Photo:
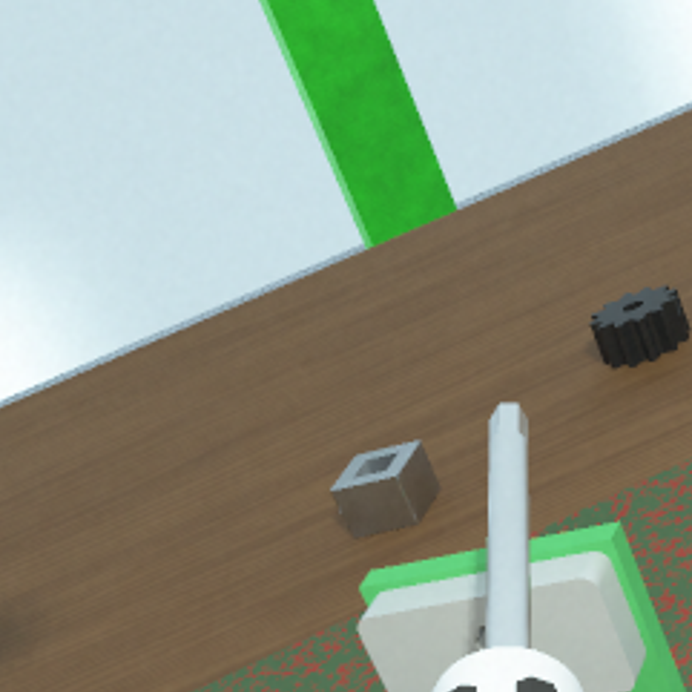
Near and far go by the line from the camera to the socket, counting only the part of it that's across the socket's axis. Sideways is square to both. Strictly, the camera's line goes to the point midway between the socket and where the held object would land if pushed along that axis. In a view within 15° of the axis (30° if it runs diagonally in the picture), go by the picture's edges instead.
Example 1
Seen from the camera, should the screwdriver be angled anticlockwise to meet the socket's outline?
Yes

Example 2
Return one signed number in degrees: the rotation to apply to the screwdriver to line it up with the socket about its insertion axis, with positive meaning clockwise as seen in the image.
-21

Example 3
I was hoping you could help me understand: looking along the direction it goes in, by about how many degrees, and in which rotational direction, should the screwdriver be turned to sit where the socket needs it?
21° counterclockwise

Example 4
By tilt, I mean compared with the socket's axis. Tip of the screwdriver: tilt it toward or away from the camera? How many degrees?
Toward, 9°

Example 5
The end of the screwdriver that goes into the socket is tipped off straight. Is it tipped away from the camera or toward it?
away

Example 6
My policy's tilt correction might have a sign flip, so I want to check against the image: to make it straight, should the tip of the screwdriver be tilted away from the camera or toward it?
The tip should be tilted toward the camera.

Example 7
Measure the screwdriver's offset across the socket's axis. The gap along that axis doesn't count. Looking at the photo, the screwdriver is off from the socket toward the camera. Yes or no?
Yes

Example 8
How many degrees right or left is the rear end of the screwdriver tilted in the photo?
14° right.
